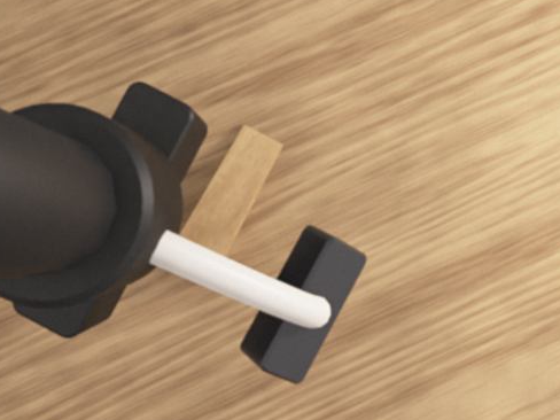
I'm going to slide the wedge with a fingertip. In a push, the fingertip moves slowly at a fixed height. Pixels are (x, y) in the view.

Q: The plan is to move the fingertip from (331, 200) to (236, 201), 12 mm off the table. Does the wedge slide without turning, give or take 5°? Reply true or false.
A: false
